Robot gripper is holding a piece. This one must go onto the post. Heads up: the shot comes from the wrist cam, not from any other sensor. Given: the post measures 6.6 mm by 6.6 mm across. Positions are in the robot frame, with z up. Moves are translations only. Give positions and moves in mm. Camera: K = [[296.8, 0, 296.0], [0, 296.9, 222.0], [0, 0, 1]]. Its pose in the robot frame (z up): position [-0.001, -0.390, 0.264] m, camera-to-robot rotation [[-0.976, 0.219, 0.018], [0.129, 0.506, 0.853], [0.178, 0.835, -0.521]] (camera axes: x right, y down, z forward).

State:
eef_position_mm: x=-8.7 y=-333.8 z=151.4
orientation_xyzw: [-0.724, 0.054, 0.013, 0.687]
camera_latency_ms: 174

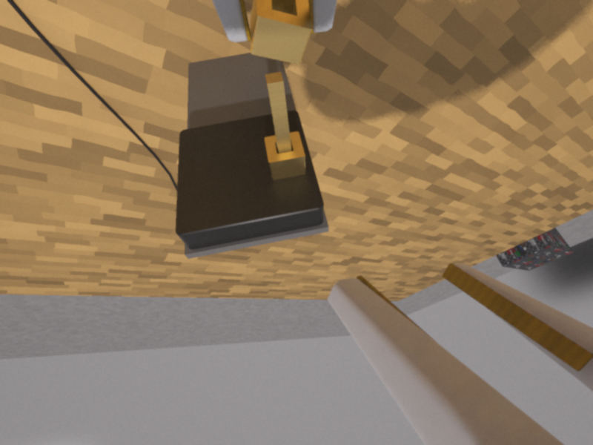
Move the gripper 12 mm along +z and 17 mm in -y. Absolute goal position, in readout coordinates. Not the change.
x=-8.7 y=-350.8 z=163.4
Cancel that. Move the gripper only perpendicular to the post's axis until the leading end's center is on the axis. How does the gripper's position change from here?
x=2.3 y=-0.1 z=2.1
